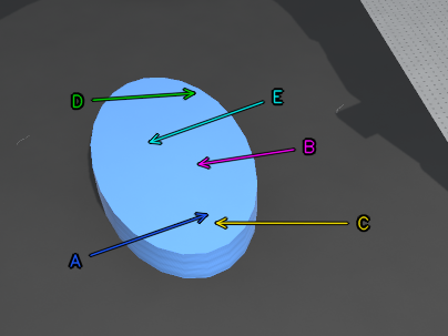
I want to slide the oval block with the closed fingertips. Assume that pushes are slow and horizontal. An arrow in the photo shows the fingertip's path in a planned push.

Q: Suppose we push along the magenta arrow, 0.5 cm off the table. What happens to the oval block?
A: It slides along with almost no turn.
